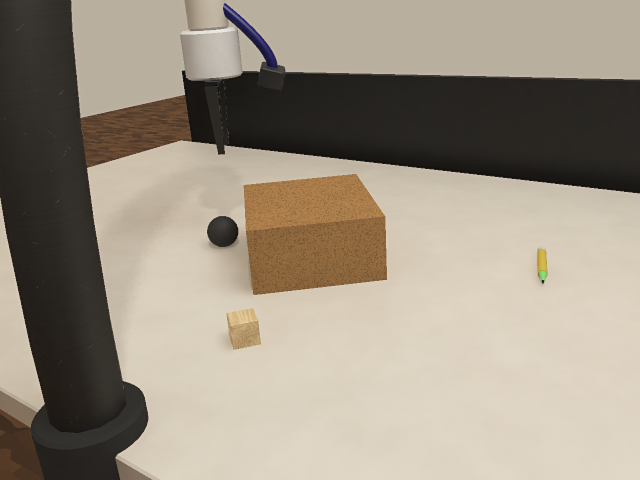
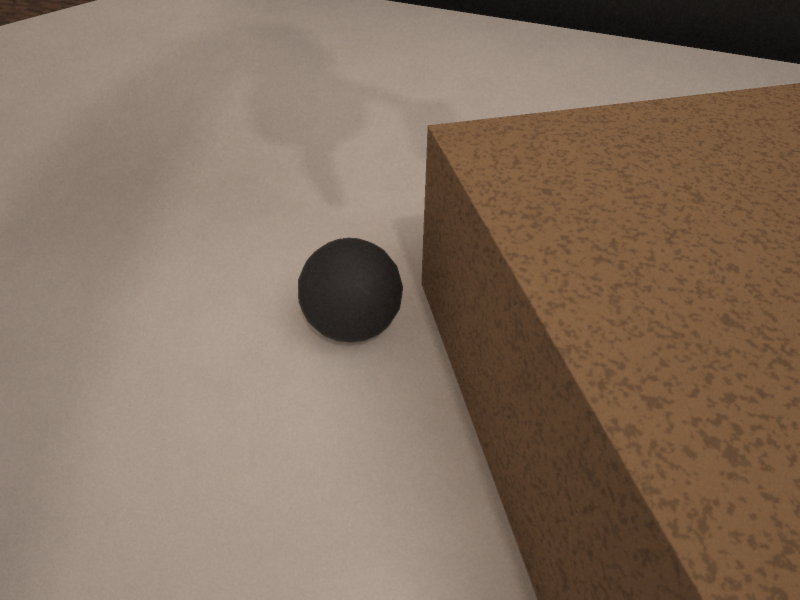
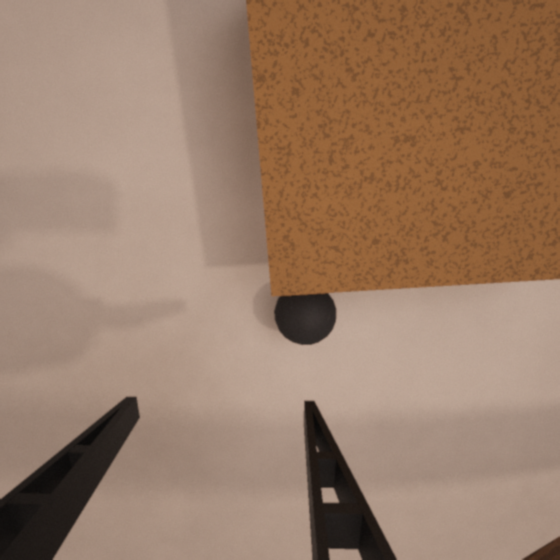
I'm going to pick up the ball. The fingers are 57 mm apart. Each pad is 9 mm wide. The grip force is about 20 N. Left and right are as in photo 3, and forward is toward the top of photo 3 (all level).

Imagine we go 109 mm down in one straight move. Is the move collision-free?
No
